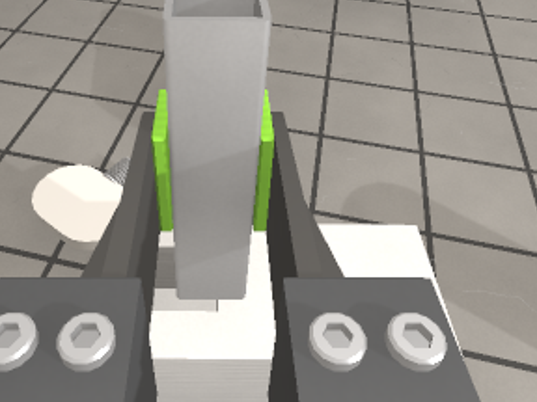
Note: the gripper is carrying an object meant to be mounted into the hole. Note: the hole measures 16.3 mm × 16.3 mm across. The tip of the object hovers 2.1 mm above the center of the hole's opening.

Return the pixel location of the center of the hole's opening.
(182,277)
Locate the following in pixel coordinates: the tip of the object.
(210,270)
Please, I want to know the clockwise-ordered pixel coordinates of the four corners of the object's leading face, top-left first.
(178,244), (241,244), (245,299), (176,299)
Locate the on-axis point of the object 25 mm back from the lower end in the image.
(212,192)
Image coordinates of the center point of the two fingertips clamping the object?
(213,136)
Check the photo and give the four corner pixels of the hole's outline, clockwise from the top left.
(149,246), (217,247), (217,311), (142,310)
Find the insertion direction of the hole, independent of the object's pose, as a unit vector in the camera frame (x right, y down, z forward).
[-0.02, 0.73, 0.69]
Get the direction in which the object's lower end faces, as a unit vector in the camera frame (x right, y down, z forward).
[-0.02, 0.79, 0.61]
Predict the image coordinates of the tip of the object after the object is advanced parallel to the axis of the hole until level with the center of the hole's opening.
(210,275)
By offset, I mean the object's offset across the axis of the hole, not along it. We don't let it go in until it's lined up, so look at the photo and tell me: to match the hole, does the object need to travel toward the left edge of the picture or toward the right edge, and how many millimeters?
Toward the left edge, 6.6 mm
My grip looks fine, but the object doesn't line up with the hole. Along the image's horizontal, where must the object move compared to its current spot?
To the left of it.
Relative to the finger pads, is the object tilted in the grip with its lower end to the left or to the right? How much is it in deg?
1.0 deg left
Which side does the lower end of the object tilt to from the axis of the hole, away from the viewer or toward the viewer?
Toward
